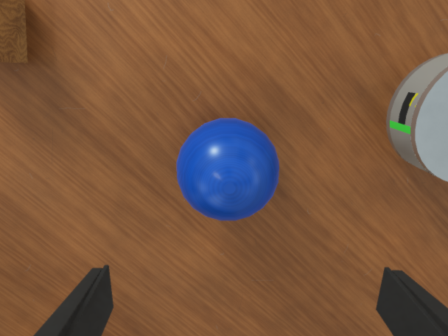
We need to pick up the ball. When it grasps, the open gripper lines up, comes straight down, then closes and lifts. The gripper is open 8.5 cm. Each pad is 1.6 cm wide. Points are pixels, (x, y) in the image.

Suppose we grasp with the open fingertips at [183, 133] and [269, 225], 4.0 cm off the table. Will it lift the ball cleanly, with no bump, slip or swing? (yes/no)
yes
